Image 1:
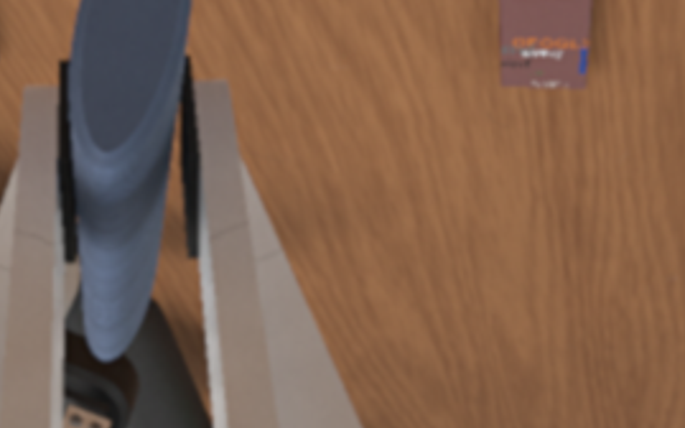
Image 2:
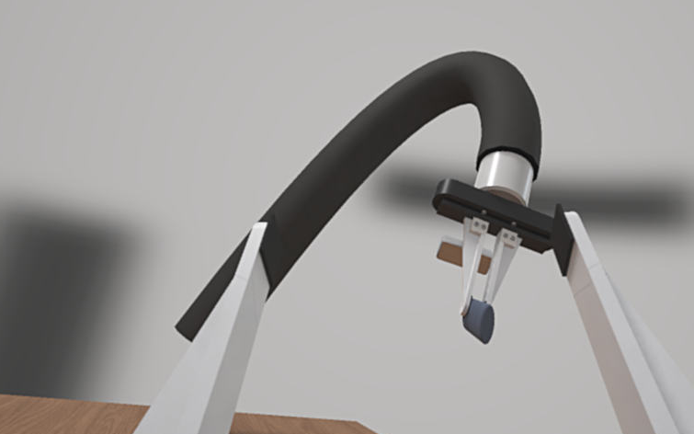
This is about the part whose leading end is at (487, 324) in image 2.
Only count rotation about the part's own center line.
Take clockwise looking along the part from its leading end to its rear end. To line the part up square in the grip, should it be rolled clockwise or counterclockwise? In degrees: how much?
12 deg clockwise
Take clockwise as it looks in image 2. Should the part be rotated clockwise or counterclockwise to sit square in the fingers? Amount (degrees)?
12 deg clockwise
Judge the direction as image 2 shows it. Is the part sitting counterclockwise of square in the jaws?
yes
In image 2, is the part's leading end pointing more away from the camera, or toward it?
toward
